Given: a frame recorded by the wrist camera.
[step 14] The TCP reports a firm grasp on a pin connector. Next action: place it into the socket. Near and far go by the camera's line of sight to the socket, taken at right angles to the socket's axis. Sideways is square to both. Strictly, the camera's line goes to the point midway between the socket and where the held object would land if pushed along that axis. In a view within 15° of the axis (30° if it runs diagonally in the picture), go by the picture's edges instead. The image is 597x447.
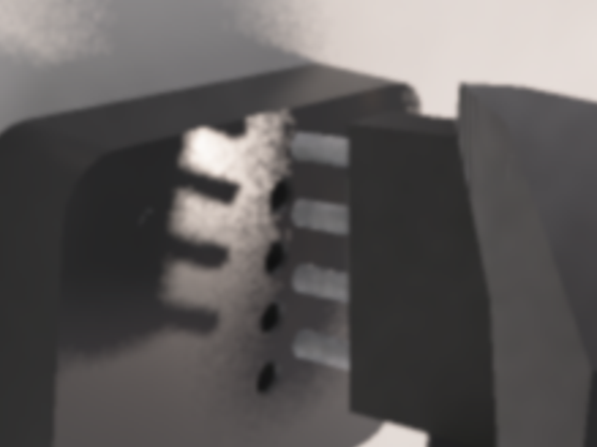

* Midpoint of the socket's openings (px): (274, 288)
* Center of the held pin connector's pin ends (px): (300, 245)
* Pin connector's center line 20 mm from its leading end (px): (447, 274)
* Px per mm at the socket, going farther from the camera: 4.7
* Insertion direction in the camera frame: [-0.79, -0.15, 0.59]
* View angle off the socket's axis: 55°
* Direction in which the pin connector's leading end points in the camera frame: [-0.83, -0.04, 0.56]
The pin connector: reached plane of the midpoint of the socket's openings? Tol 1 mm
No
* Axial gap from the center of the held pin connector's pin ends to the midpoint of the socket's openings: 6 mm
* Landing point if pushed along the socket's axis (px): (263, 232)
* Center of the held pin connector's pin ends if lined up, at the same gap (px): (311, 302)
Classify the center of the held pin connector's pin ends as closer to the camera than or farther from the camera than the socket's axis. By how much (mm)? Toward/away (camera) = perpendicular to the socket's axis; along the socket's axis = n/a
Closer, 6 mm
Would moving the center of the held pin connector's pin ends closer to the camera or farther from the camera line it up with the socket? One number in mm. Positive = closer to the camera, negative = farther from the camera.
-6
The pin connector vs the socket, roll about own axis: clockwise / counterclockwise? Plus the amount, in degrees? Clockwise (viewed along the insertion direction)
0°
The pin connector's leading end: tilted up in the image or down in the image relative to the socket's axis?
Down
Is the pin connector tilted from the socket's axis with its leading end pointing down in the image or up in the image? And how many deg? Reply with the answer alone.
Down, 7°
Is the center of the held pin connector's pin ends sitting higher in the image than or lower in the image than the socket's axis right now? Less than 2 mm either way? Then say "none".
Higher
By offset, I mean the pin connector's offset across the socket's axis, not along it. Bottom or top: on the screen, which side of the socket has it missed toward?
top
